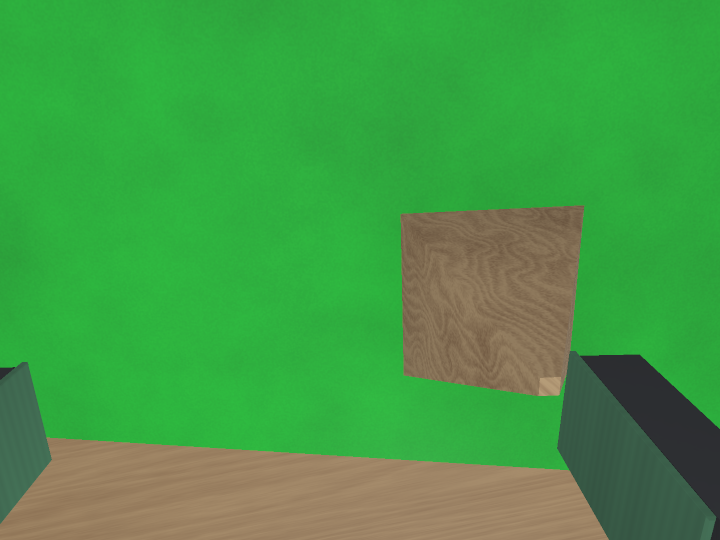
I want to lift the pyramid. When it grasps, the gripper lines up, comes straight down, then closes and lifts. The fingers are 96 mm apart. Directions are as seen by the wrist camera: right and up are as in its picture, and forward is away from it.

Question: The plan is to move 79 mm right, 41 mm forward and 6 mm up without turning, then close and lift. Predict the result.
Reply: It's held firmly, and lifts cleanly.

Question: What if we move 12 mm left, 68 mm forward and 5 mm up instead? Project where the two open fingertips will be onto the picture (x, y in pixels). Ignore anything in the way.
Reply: (133, 336) and (441, 330)

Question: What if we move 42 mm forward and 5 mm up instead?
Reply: (137, 350) and (501, 343)
